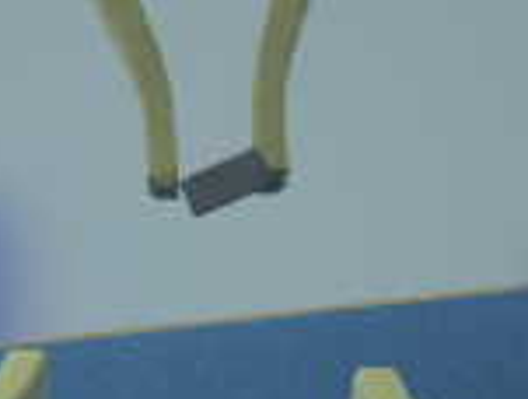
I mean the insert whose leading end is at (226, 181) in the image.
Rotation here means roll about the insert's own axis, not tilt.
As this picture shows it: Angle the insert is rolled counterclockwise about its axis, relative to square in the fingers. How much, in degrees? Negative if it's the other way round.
20

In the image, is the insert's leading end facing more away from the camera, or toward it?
Toward

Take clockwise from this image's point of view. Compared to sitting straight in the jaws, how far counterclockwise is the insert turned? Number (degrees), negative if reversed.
20

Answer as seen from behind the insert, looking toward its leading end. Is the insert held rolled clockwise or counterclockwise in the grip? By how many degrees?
20° clockwise
